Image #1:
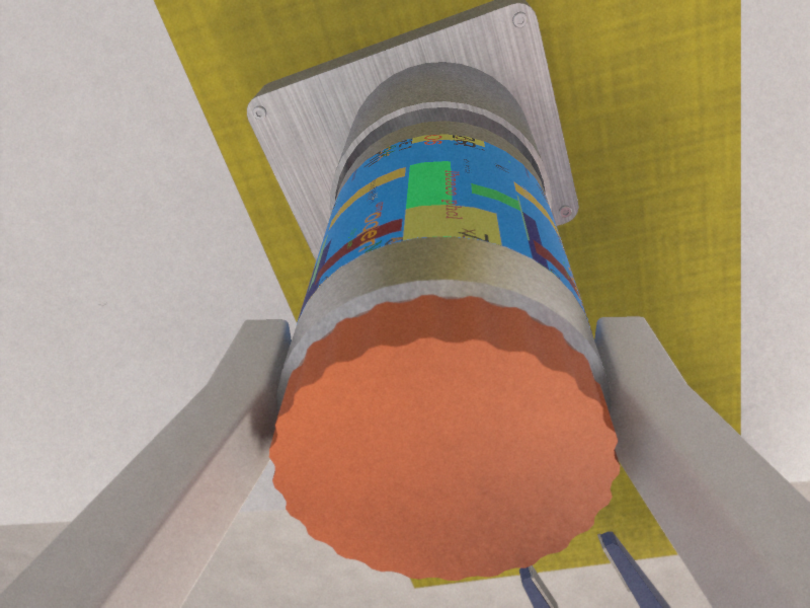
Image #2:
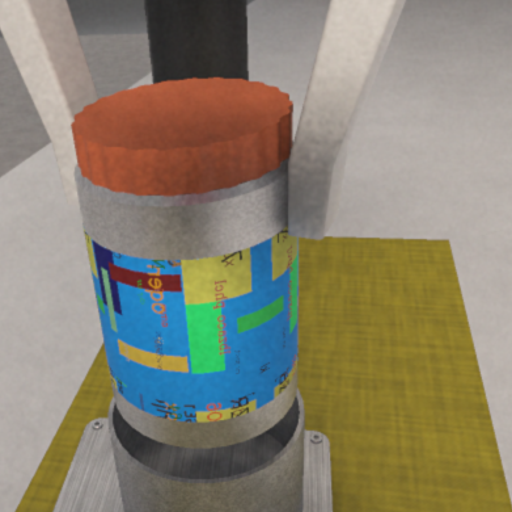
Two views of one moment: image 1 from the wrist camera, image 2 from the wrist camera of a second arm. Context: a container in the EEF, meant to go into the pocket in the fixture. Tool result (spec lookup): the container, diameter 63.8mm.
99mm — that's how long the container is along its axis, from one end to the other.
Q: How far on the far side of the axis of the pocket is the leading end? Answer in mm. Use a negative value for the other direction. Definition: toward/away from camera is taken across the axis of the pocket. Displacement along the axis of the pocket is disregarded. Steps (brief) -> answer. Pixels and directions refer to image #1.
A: Image #1: leading end at (440, 223), pocket at (439, 213)
Image #2: leading end at (204, 384), pocket at (204, 407)
Let g be the gap along the axis, d the offset away from image #1's camera, and s the offset to the right in image #1
s ≈ 0.2 mm
In image #1 it looks 3.1 mm out along the axis: 0.42 g + 0.91 d = 3.1
In image #2 it looks 7.7 mm out along the axis: 0.74 g - 0.59 d - 0.31 s = 7.7
Solving: g = 9.7 mm, d = -1.0 mm
Answer: -1.0
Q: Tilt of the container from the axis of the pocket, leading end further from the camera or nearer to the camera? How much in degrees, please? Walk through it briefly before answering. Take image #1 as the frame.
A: Leading end at (440, 223)
50 mm back along its center line: (440, 318)
If it were straight, that would be at (441, 316)
The difference has a component of 1.9 px further from the camera
At about 3.5 px/mm, that's 1.9 / 3.5 = 0.5 mm
Its back end leans asin(0.5 / 50) = 1° that way, so its leading end points nearer to the camera
Answer: nearer, 1°
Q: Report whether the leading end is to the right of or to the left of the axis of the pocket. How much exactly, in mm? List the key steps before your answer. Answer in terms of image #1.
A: Leading end at (440, 223), pocket at (439, 213)
Gap along the axis ≈ 9.6 mm
Pushed straight in, it lands at (440, 209)
Its miss has a component of 0.6 px to the right
Scale that way ≈ 3.19 px/mm
Offset = 0.6 / 3.19 = 0.2 mm
Answer: right, 0.2 mm
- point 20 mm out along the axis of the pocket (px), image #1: (439, 242)
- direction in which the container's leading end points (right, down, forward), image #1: [0.04, -0.55, 0.83]
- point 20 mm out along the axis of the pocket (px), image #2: (200, 362)
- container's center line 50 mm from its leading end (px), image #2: (193, 261)
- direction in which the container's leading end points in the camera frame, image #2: [0.11, 0.85, 0.51]
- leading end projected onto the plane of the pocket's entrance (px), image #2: (206, 405)
